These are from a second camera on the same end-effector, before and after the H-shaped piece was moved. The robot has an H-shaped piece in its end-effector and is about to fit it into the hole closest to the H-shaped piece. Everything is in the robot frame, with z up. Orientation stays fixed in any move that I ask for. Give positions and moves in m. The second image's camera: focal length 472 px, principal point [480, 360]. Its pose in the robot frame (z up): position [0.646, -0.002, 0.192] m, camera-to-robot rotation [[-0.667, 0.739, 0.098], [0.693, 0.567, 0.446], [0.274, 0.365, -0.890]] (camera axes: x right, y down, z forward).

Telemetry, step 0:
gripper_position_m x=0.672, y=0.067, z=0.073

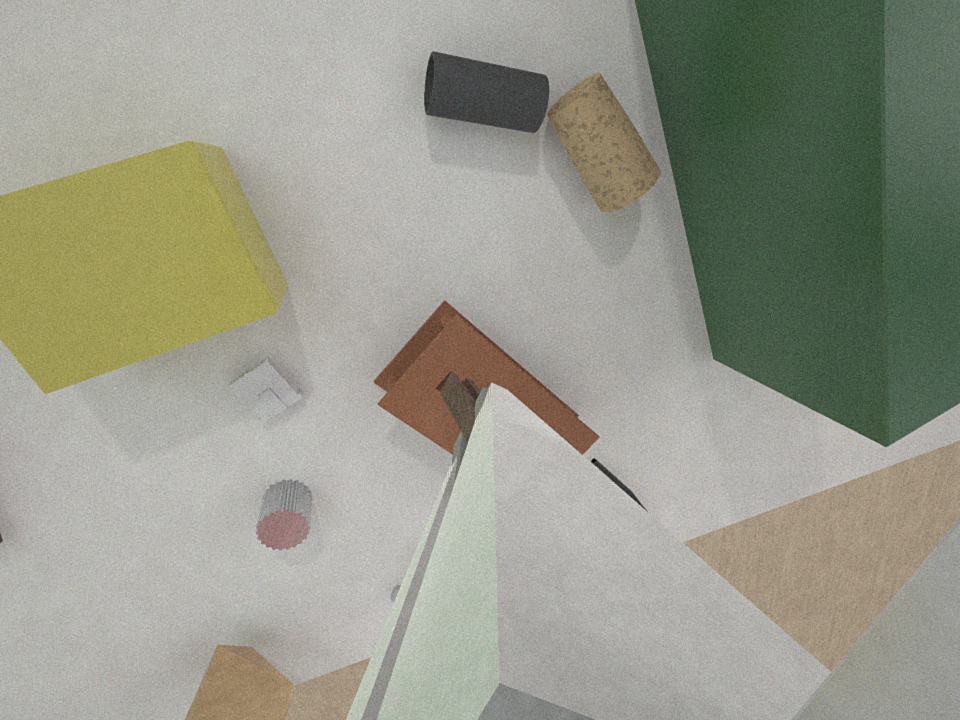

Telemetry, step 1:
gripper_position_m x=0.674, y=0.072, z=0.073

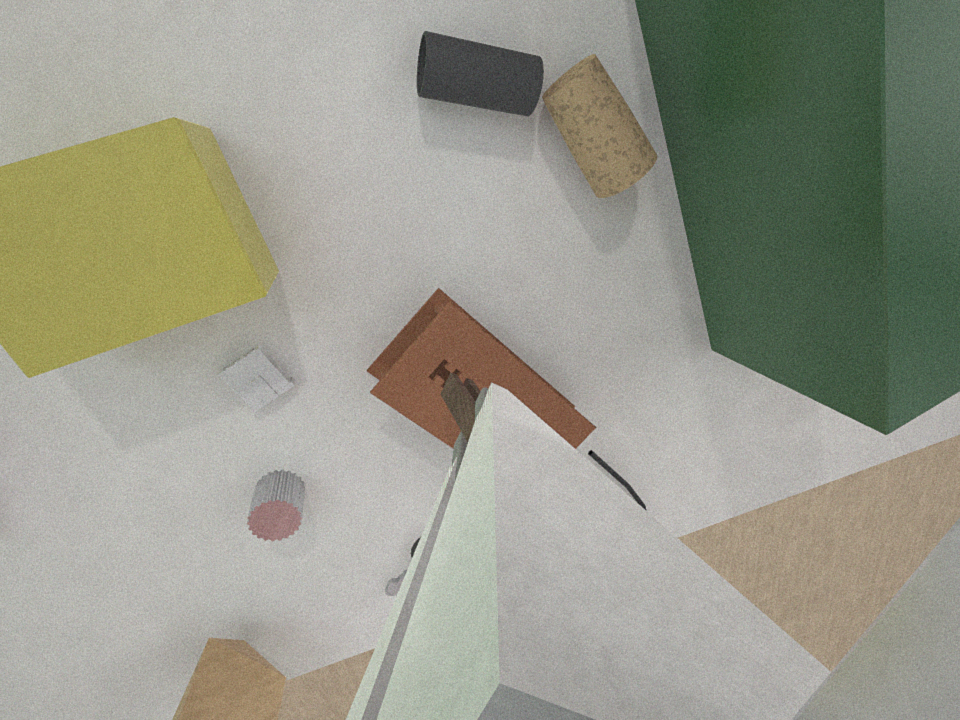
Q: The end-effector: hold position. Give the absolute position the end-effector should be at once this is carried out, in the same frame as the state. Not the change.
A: x=0.674, y=0.072, z=0.073
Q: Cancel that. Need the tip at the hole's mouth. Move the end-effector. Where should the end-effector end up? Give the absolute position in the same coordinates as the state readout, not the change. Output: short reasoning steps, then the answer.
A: Now at x=0.674, y=0.072, z=0.073
Move by x=0.001, y=-0.001, z=-0.012
x: 0.674 + 0.001 = 0.675
y: 0.072 - 0.001 = 0.071
z: 0.073 - 0.012 = 0.061
=> x=0.675, y=0.071, z=0.061
